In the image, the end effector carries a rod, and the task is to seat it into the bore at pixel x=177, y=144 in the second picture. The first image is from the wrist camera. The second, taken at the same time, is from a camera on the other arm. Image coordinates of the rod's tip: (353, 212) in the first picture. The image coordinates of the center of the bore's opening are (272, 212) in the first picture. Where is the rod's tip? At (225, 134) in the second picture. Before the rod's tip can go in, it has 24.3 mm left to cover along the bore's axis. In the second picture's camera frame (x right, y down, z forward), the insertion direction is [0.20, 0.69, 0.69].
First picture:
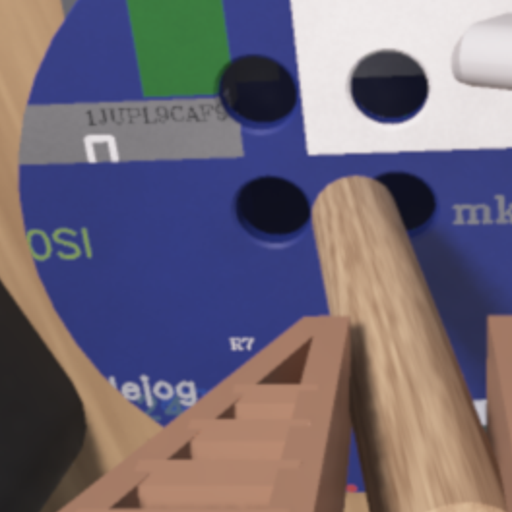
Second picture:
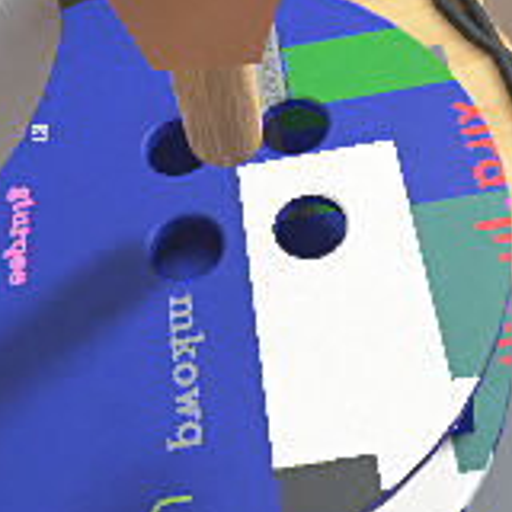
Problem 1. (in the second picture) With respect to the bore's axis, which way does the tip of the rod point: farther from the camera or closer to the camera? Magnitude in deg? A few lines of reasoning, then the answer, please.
Tip at (225, 134)
20 mm back along its center line: (214, 81)
If it were straight, that would be at (203, 59)
The difference has a component of 22.0 px closer to the camera
At about 4.87 px/mm, that's 22.0 / 4.87 = 4.5 mm
Its back end leans asin(4.5 / 20) = 13° that way, so its tip points farther from the camera
Answer: farther, 13°

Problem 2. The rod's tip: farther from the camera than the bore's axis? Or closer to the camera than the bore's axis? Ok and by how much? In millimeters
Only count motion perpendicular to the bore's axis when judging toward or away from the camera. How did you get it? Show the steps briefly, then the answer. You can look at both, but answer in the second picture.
The second picture: tip at (225, 134), bore at (177, 144)
The first picture: tip at (353, 212), bore at (272, 212)
Let g be the gap along the axis, d the offset away from the second picture's camera, and s the offset to the right in the second picture
s ≈ 8.8 mm
In the second picture it looks -1.1 mm out along the axis: 0.61 g + 0.79 d - 0.03 s = -1.1
In the first picture it looks 11.6 mm across the axis (right is positive): -0.83 d - 0.56 s = 11.6
Solving: g = 24.4 mm, d = -19.9 mm
Answer: closer, 19.9 mm

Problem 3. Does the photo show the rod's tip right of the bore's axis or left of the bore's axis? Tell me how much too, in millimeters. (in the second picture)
right, 8.8 mm
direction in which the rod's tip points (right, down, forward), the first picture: [-0.17, -0.33, 0.93]
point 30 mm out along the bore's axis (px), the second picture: (143, 46)
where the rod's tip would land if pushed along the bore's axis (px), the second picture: (248, 212)
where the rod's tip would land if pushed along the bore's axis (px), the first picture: (367, 147)

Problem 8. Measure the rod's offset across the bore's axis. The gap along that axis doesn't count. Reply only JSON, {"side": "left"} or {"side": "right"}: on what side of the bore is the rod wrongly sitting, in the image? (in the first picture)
{"side": "right"}

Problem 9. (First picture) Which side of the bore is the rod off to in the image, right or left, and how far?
Right, 12.8 mm
